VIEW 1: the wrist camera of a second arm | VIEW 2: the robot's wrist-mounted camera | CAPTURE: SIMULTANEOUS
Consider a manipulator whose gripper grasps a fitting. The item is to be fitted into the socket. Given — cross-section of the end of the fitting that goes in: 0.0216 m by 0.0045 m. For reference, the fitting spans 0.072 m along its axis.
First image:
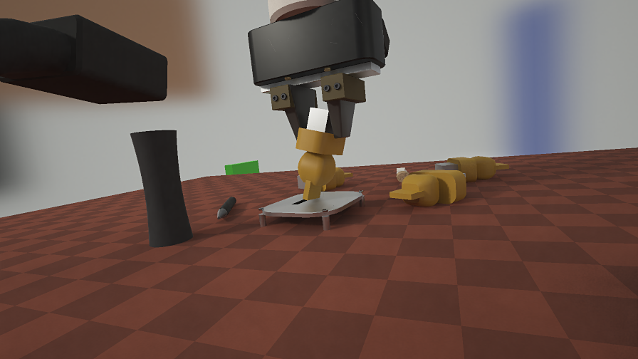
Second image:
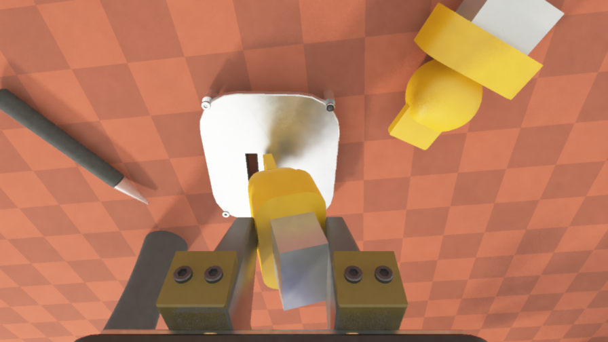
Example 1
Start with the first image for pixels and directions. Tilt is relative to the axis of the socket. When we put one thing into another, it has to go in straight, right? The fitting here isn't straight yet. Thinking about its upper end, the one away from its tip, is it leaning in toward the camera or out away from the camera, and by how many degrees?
In toward the camera, 3 degrees.
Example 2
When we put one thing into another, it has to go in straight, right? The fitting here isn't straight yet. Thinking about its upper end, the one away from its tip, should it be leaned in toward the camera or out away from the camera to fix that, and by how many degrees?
Out away from the camera, 3 degrees.
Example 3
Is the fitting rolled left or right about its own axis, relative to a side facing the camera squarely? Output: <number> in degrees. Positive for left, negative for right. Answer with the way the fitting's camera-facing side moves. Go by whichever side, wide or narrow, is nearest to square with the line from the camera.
27
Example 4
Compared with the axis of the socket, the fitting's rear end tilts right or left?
right
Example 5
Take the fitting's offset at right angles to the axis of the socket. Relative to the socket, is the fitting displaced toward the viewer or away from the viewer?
Toward the viewer
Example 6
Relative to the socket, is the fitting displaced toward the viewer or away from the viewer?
Toward the viewer
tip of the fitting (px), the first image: [311, 198]
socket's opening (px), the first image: [302, 201]
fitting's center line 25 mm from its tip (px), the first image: [316, 168]
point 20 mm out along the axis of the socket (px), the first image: [299, 177]
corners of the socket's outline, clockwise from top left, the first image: [292, 204], [306, 198], [311, 198], [297, 204]
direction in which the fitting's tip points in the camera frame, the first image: [-0.18, 0.97, 0.15]
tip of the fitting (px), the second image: [268, 171]
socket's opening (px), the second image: [253, 171]
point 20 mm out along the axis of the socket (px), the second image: [247, 197]
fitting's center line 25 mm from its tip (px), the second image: [277, 199]
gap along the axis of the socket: 2.0 mm
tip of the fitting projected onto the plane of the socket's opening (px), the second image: [268, 169]
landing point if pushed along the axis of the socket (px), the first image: [311, 200]
